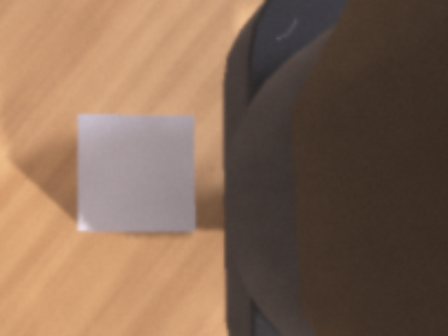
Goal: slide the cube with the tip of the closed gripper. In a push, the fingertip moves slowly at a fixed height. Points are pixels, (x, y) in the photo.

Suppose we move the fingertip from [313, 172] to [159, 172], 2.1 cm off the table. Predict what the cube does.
It slides along with almost no turn.
